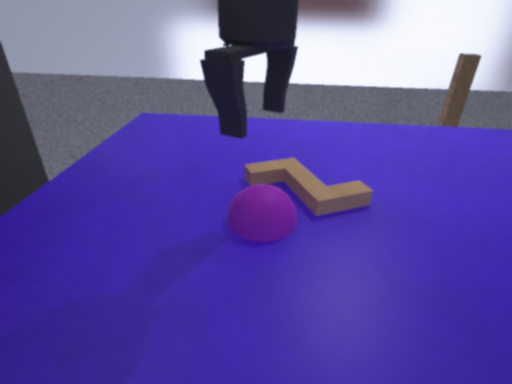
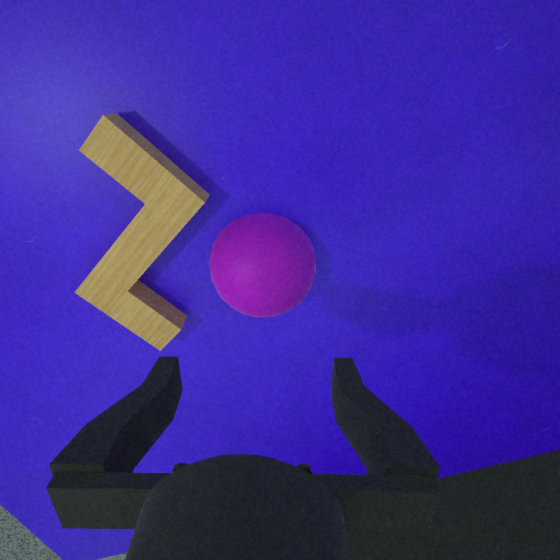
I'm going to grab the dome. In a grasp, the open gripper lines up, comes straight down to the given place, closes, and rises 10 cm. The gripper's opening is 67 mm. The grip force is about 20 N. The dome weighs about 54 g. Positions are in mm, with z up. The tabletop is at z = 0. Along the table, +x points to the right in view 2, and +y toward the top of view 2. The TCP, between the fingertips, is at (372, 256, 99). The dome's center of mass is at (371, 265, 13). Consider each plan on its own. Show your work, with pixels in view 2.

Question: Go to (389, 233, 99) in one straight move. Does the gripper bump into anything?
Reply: Path of the gripper's tip: (256, 374) to (292, 413)
Height above the table: 99 mm to 99 mm
Nothing is in the way.
Answer: No.

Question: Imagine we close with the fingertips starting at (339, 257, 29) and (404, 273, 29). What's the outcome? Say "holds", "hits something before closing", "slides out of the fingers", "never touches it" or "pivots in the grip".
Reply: Open fingertips: (209, 296) and (317, 272)
Their height above the table: 29 mm
Way in: clear.
The fingers overlap it by 6 mm from their tips.
They meet a corner or a slope.
That's too steep for friction to hold.
Answer: slides out of the fingers
